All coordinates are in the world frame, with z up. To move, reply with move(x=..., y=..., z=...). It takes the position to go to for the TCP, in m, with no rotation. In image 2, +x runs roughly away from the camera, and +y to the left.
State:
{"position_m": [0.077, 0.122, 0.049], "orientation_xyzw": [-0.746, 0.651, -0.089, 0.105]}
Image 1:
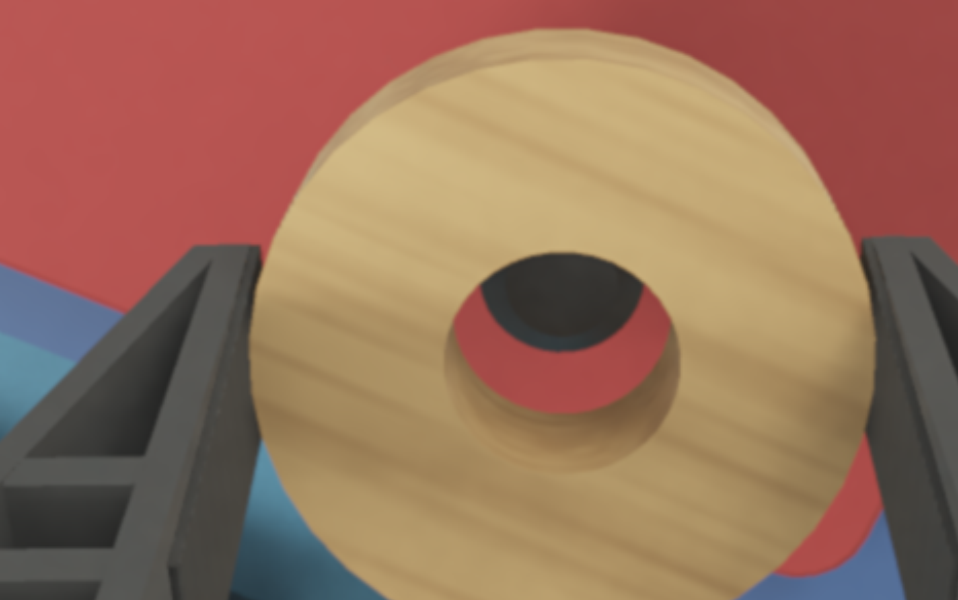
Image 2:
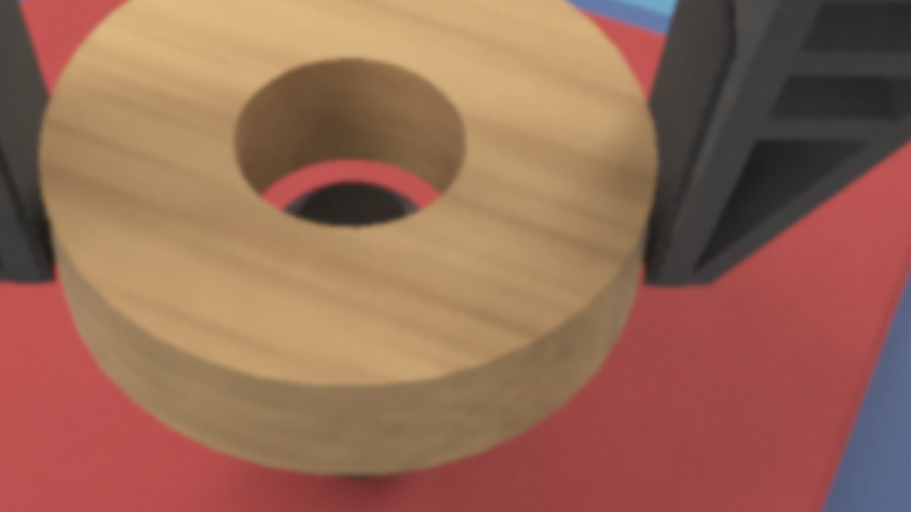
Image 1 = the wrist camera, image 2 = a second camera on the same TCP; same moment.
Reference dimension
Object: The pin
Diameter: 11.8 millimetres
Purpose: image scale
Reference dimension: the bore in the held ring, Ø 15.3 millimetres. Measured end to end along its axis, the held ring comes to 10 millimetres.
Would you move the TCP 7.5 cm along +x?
move(x=0.152, y=0.122, z=0.049)
